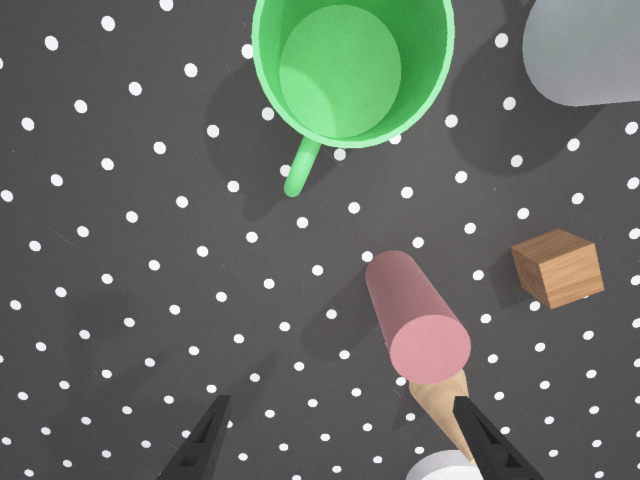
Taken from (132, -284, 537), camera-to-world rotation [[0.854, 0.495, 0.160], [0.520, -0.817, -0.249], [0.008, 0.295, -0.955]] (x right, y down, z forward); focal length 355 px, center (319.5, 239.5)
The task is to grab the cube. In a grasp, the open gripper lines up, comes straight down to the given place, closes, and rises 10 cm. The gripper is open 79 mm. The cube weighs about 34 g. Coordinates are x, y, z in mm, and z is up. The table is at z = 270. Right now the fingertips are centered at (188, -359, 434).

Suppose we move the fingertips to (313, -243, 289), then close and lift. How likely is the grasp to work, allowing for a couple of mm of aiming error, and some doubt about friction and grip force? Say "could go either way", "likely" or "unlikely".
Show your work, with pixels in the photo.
Open fingertips: (507, 215) and (616, 216)
Their height above the table: 19 mm
Way in: clear.
Between the pads: nothing. They close 11 mm to the side of it.
Answer: unlikely
